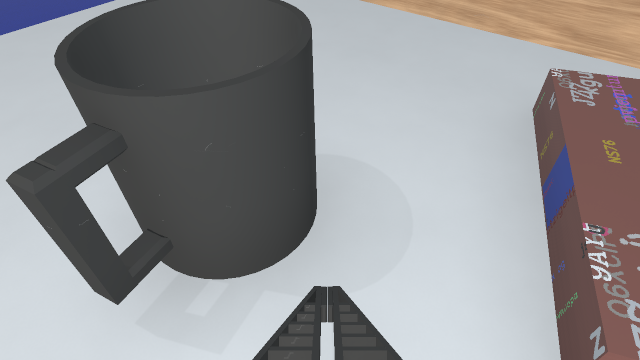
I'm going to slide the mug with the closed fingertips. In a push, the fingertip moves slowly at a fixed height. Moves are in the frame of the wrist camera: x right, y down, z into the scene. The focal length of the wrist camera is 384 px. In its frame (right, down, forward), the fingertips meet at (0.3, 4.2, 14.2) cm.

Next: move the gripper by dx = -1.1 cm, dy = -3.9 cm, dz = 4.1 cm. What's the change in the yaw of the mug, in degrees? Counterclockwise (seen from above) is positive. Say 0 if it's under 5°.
20

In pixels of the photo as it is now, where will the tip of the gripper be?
(302, 186)

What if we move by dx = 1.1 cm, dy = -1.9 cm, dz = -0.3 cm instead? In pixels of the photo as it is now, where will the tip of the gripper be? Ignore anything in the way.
(358, 242)

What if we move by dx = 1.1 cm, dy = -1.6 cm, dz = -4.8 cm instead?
(374, 286)

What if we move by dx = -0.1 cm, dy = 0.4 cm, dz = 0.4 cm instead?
(325, 301)

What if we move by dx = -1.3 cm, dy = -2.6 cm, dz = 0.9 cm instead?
(292, 221)
